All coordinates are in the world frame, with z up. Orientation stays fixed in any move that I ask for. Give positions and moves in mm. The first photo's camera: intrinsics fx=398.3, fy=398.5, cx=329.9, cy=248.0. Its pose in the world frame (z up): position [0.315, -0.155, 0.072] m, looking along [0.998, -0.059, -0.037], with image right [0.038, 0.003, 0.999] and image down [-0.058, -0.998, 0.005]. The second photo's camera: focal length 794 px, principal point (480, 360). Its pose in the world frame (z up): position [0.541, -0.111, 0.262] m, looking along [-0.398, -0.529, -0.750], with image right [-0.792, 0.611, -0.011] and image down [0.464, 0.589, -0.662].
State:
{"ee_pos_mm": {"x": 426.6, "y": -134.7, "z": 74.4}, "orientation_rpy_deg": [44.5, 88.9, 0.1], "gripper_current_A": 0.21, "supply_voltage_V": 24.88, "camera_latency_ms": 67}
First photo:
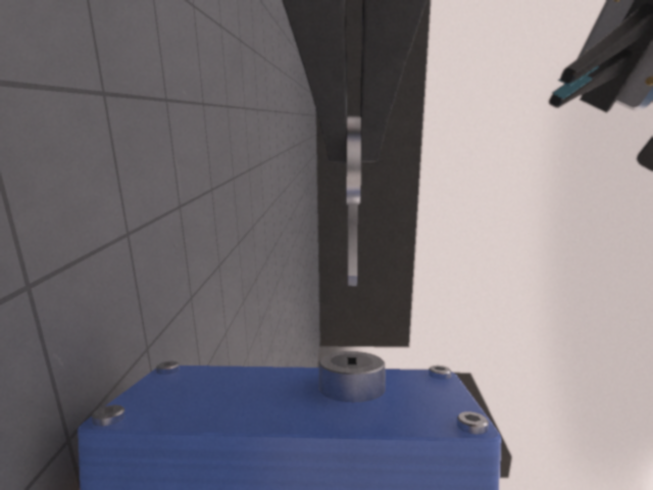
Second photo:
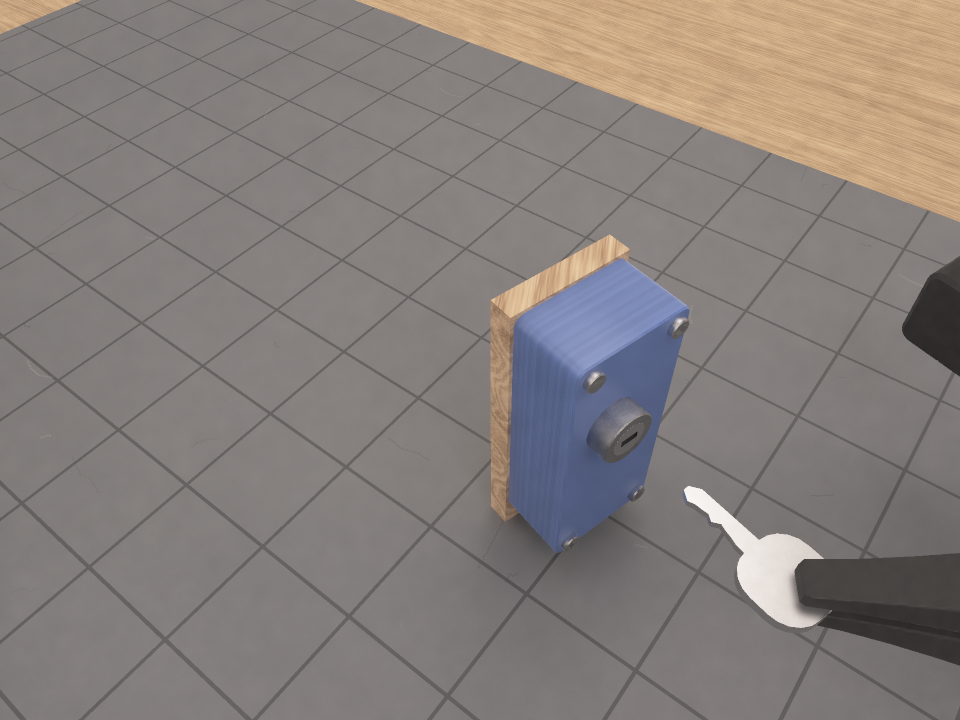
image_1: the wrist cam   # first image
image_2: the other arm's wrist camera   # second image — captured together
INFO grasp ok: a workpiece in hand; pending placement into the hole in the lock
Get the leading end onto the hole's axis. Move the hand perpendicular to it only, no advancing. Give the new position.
{"x": 426.6, "y": -134.7, "z": 74.4}
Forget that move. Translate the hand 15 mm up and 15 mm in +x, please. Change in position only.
{"x": 15.0, "y": 0.0, "z": 15.0}
